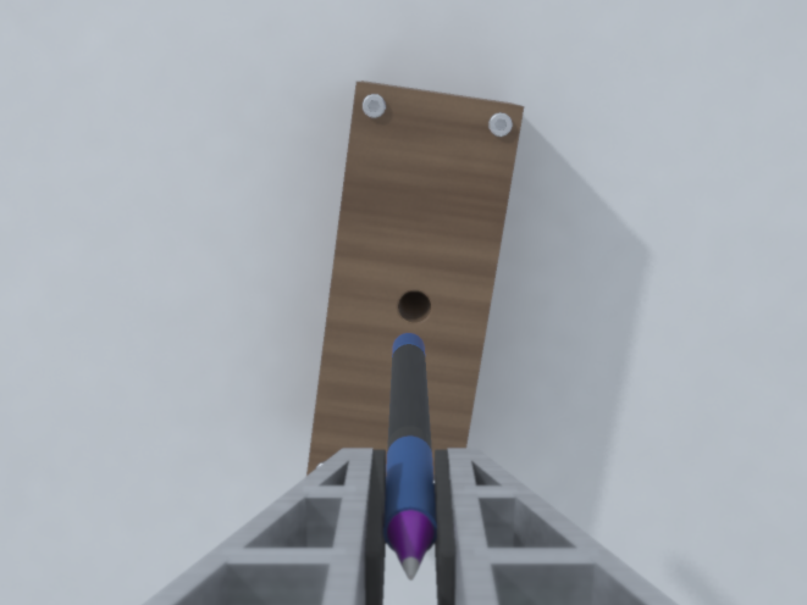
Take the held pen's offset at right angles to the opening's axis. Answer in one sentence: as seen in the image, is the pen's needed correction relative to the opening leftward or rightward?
Its needed correction is rightward.
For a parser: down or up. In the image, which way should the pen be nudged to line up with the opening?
up
